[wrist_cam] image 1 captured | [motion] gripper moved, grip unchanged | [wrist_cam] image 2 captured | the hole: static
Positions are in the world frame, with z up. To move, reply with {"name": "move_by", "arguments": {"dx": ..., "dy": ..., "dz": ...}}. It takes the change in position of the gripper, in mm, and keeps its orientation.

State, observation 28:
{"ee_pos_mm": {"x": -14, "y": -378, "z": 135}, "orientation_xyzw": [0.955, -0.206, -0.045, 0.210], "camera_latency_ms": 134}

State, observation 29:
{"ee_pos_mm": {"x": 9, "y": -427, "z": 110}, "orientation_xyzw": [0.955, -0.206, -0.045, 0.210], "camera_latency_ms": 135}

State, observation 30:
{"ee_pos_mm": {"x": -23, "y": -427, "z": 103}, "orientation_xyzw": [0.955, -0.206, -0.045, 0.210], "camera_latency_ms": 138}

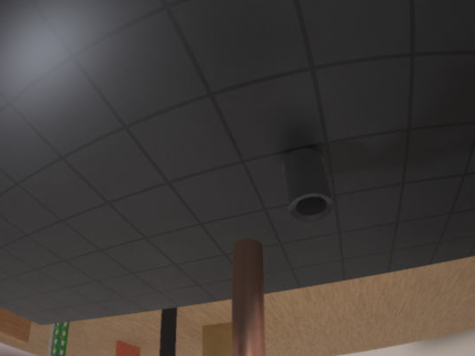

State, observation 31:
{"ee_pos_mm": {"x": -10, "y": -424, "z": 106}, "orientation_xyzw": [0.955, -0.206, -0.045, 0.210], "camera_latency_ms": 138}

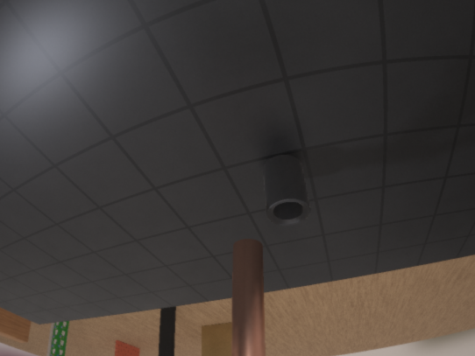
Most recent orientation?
[0.955, -0.206, -0.045, 0.210]
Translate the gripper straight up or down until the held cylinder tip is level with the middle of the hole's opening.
{"name": "move_by", "arguments": {"dx": 0, "dy": 0, "dz": -15}}
